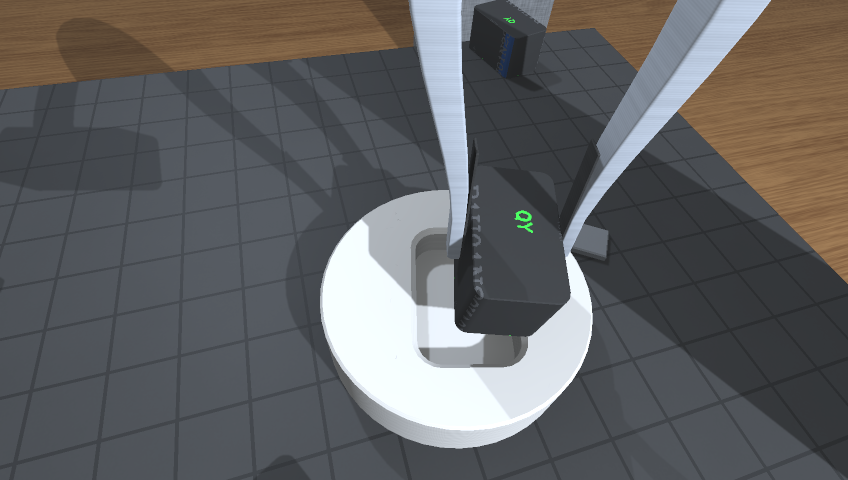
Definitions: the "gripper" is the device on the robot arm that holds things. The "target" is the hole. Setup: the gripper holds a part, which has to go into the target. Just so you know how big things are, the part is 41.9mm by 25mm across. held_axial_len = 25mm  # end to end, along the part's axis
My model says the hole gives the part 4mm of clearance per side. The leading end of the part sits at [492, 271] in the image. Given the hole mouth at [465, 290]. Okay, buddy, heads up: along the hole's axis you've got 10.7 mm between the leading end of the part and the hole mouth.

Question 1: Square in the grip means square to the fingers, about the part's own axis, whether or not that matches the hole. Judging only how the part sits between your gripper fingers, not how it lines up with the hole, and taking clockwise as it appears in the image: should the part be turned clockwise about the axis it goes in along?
No
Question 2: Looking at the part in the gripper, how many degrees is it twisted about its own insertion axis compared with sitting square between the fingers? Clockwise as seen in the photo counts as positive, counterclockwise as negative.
3°
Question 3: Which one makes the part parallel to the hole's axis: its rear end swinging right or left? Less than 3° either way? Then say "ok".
left
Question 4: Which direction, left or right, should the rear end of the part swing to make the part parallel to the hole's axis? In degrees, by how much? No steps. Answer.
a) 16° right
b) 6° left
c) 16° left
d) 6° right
b
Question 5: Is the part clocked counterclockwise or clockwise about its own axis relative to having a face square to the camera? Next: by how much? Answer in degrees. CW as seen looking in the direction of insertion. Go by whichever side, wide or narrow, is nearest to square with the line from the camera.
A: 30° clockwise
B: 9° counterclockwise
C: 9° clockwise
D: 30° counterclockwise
D
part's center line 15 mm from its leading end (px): [506, 247]
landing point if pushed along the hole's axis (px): [486, 288]
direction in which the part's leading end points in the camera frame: [-0.14, 0.50, 0.85]
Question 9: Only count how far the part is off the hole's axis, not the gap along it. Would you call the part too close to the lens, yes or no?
No
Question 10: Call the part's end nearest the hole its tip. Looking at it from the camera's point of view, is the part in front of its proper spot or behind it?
behind
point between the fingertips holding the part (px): [505, 253]
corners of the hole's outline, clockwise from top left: [415, 231], [504, 231], [526, 361], [417, 362]
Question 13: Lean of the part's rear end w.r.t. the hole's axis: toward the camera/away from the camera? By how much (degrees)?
5° toward
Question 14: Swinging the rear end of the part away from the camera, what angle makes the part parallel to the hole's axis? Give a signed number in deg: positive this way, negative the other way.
+5
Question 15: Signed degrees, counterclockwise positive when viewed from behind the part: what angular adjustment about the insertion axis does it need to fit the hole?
+3
